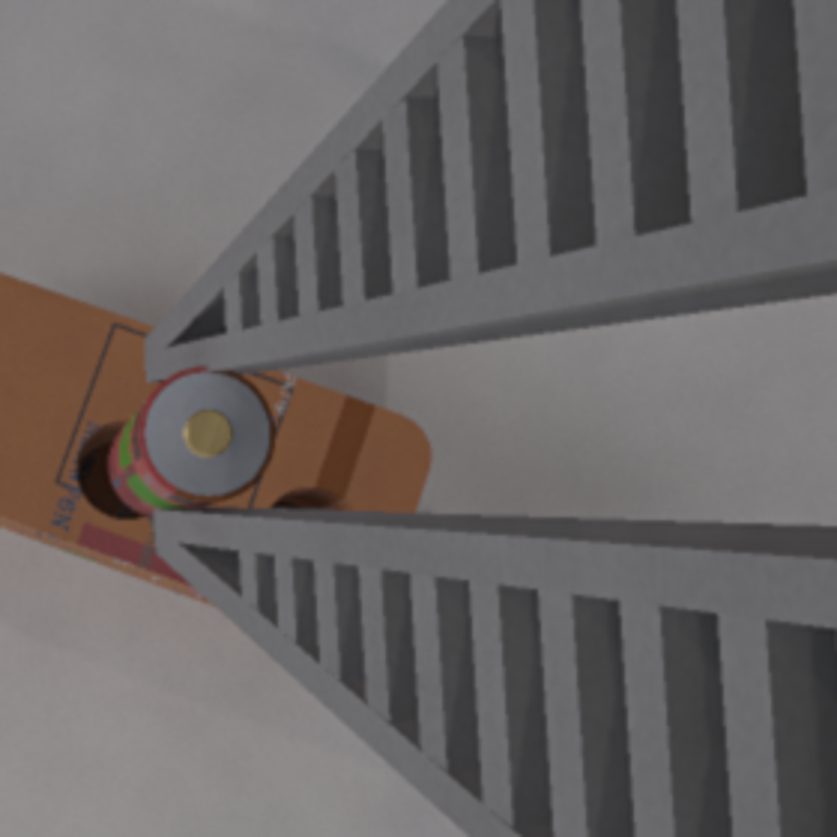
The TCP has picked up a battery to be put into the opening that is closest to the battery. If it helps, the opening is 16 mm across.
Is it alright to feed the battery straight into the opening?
Not yet. Tilt the battery's upper end 2° up in the image, pivoting on its bottom. Move the battery 3 mm left and 3 mm up in the image. Then push it straight in.
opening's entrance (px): (126, 469)
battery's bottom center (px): (161, 464)
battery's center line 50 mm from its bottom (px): (207, 433)
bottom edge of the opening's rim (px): (127, 520)
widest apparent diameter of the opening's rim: 101 px
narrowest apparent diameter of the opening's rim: 99 px
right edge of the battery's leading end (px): (213, 464)
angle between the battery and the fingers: 17°
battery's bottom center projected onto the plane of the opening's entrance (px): (144, 486)
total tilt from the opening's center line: 2°
